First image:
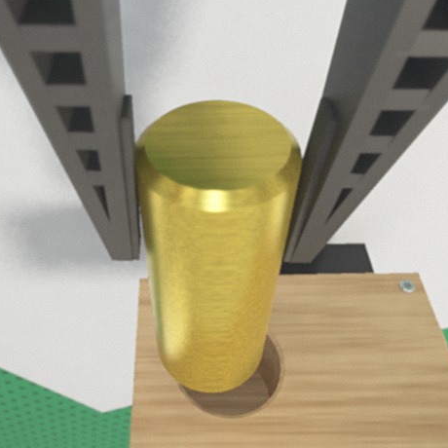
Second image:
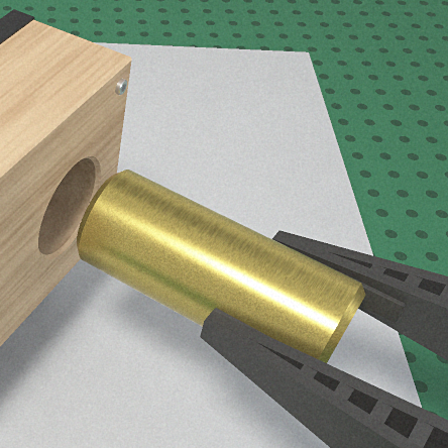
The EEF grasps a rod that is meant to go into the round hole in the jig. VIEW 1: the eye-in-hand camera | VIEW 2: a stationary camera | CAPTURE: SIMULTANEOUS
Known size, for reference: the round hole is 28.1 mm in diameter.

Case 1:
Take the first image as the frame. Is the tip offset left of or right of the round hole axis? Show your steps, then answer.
Tip at (209, 344), round hole at (228, 360)
Gap along the axis ≈ 6.4 mm
Pushed straight in, it lands at (209, 355)
Its miss has a component of 19.4 px left
Scale that way ≈ 3.74 px/mm
Offset = 19.4 / 3.74 = 5.2 mm
So: left
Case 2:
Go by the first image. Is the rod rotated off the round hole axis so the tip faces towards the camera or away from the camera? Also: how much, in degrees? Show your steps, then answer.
Tip at (209, 344)
50 mm back along its center line: (214, 213)
If it were straight, that would be at (213, 221)
The difference has a component of 8.3 px away from the camera
At about 4.15 px/mm, that's 8.3 / 4.15 = 2.0 mm
Its rear end leans asin(2.0 / 50) = 2° that way, so its tip points towards the camera
So: towards, 2 deg
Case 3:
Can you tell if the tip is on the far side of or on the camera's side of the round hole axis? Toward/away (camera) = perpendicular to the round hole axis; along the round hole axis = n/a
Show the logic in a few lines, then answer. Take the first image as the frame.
The first image: tip at (209, 344), round hole at (228, 360)
The second image: tip at (100, 212), round hole at (70, 208)
Let g be the gap along the axis, d the offset away from the first image's camera, and s the offset to the right in the first image
s ≈ -5.2 mm
In the first image it looks 3.2 mm out along the axis: 0.41 g + 0.91 d + 0.04 s = 3.2
In the second image it looks 7.6 mm out along the axis: 0.93 g + 0.24 d - 0.28 s = 7.6
Solving: g = 6.4 mm, d = 0.9 mm
So: far side
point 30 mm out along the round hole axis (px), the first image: (234, 303)
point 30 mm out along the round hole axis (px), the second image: (171, 257)
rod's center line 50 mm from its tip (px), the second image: (274, 303)
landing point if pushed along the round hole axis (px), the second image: (80, 202)
